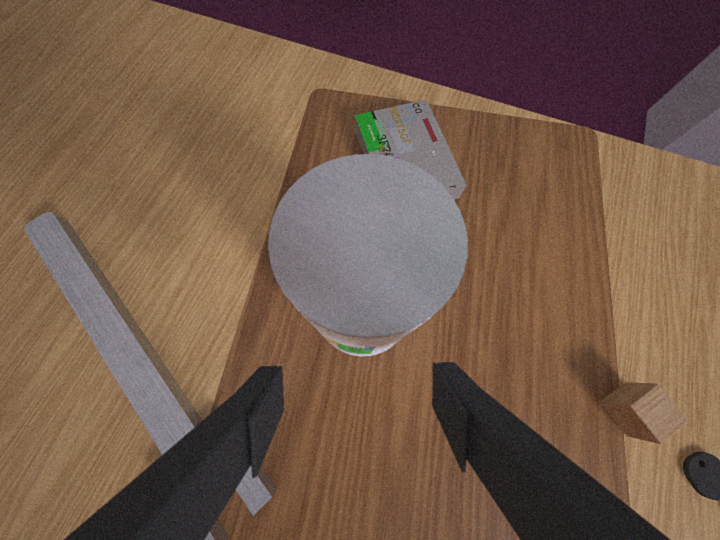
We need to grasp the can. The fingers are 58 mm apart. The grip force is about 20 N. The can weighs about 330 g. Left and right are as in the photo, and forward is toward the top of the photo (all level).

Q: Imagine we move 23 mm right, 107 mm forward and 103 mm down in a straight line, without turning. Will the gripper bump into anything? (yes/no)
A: yes
